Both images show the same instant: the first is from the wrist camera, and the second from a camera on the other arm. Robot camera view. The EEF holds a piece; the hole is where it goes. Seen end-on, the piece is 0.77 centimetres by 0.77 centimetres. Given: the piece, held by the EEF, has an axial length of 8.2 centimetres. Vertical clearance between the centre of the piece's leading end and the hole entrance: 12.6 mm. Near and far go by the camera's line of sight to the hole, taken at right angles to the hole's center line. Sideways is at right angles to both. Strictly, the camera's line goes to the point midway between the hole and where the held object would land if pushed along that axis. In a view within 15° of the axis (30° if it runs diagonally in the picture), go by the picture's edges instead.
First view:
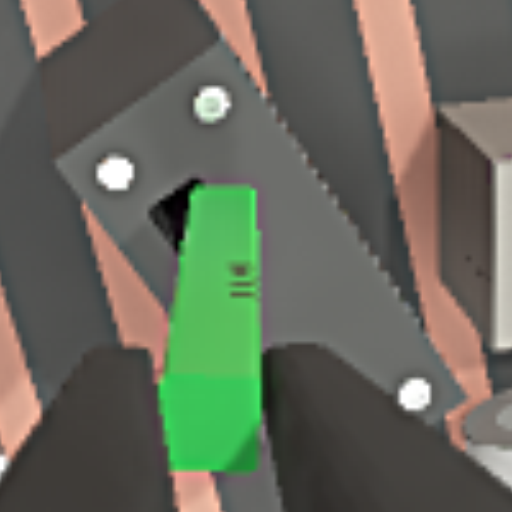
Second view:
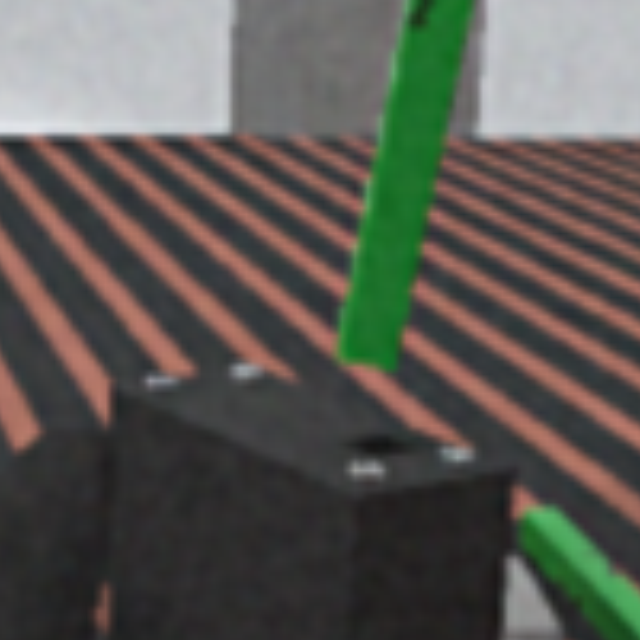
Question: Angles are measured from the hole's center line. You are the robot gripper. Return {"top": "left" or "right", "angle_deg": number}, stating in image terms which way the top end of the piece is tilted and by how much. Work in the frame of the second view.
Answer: {"top": "right", "angle_deg": 8.2}
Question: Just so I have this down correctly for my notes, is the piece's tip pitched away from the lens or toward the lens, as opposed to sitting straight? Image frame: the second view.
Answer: Away
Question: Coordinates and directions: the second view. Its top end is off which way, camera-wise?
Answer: Toward the camera.
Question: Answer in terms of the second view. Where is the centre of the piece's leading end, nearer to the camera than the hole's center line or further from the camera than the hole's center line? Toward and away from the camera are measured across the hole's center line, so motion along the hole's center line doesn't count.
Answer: nearer
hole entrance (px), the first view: (188, 217)
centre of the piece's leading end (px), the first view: (222, 219)
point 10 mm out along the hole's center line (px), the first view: (197, 241)
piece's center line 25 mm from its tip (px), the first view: (219, 264)
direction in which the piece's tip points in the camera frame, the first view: [0.10, -0.31, 0.94]
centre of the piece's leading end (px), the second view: (366, 356)
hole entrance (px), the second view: (380, 445)
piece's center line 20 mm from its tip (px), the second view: (397, 204)
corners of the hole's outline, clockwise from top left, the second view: (338, 442), (386, 434), (423, 449), (374, 457)
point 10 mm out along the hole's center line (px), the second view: (385, 370)
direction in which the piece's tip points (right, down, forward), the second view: [-0.18, 0.89, 0.41]
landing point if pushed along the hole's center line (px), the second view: (361, 452)
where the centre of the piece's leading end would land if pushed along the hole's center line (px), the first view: (210, 190)
